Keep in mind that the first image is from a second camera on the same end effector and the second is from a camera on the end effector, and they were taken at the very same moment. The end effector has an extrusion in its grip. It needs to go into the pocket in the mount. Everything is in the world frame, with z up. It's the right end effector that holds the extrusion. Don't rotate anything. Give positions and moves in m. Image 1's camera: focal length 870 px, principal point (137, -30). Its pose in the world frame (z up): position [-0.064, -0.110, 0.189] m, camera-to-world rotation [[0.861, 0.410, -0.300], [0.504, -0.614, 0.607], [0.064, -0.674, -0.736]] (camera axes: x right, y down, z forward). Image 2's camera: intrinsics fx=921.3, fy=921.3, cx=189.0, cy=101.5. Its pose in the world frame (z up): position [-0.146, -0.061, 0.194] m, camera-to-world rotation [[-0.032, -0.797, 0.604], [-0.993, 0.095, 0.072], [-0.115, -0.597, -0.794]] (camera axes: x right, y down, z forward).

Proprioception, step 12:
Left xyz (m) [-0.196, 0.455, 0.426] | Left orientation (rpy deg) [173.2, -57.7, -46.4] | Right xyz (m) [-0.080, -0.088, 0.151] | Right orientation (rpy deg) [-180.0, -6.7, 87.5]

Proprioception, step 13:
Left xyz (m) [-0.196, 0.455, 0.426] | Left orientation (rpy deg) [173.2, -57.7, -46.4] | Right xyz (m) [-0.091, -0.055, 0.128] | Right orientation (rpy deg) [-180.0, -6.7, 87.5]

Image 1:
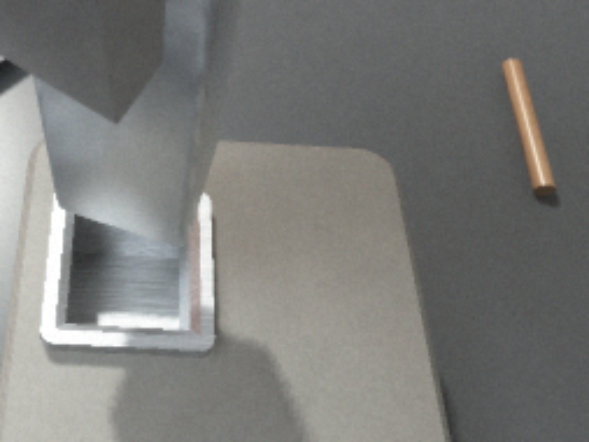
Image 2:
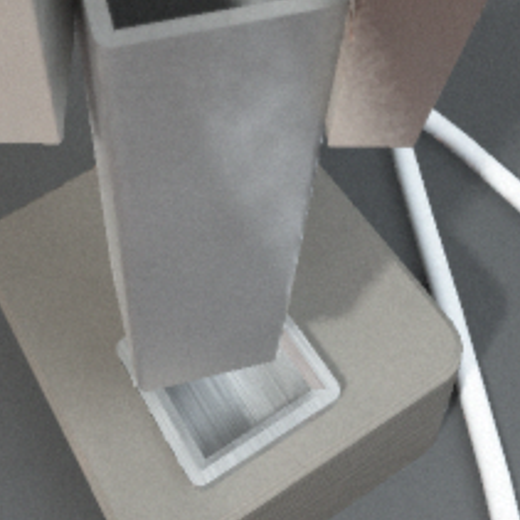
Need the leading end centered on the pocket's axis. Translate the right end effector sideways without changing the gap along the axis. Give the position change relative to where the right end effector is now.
[0.002, -0.002, 0.000]
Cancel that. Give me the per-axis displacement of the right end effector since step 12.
[-0.011, 0.033, -0.023]
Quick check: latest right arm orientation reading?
[-180.0, -6.7, 87.5]
